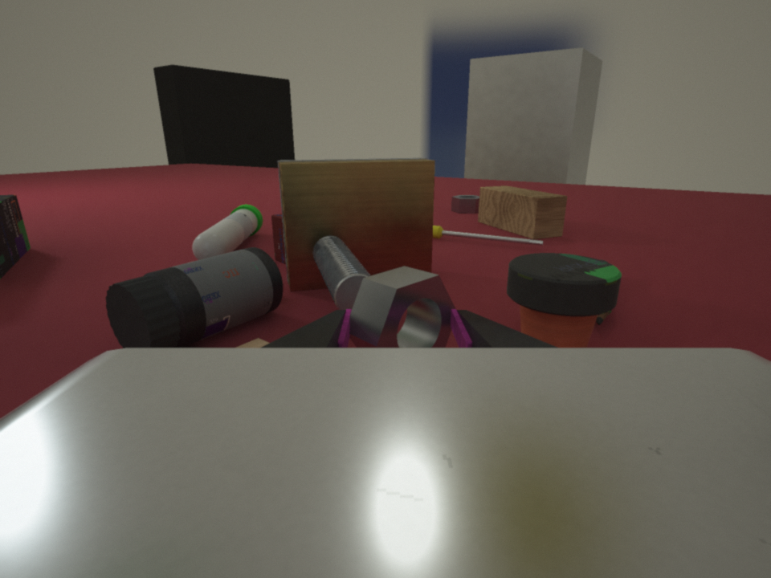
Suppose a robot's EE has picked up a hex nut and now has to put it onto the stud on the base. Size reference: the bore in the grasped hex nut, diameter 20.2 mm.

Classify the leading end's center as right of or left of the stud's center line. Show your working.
Leading end at (386, 315), stud at (357, 296)
Gap along the axis ≈ 32.3 mm
Pushed straight on, it lands at (365, 286)
Its miss has a component of 9.1 px right
Scale that way ≈ 2.33 px/mm
Offset = 9.1 / 2.33 = 3.9 mm
So: right

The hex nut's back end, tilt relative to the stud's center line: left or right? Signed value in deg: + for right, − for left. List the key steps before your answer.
Leading end at (386, 315)
10 mm back along its center line: (405, 322)
If it were straight, that would be at (394, 326)
The difference has a component of 12.1 px right
At about 2.86 px/mm, that's 12.1 / 2.86 = 4.2 mm
Its back end leans asin(4.2 / 10) = 25° that way, so its leading end points left
So: +25

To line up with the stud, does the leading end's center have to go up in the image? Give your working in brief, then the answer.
Leading end at (386, 315), stud at (357, 296)
Gap along the axis ≈ 32.3 mm
Pushed straight on, it lands at (365, 286)
Its miss has a component of 8.6 px up in the image
Scale that way ≈ 2.24 px/mm
Offset = 8.6 / 2.24 = 3.8 mm
So: no

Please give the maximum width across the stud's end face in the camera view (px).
43 px

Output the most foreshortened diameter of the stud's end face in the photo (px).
39 px

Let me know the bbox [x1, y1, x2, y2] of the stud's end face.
[335, 275, 377, 316]

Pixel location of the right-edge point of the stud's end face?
(377, 294)

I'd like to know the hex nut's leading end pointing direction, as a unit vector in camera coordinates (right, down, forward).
[-0.65, -0.21, 0.73]
